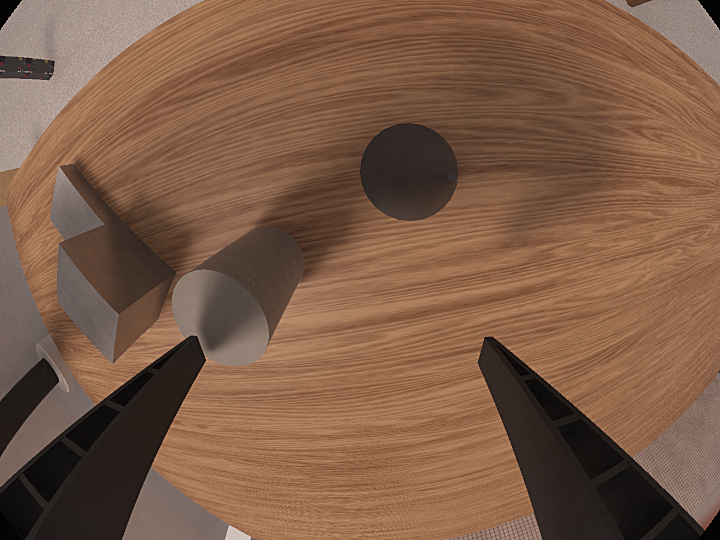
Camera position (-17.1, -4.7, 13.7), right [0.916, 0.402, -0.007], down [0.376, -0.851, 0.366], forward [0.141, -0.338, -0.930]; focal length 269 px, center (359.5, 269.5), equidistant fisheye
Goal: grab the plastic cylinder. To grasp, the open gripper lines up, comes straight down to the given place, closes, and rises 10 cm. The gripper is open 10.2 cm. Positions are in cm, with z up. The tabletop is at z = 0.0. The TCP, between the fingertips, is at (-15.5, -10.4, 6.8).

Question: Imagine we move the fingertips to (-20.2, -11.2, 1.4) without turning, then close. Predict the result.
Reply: It's held firmly, and lifts cleanly.

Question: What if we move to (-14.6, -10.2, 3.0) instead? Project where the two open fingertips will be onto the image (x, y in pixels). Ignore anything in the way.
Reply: (256, 307) and (468, 304)

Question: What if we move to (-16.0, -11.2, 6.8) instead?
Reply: (191, 357) and (458, 364)
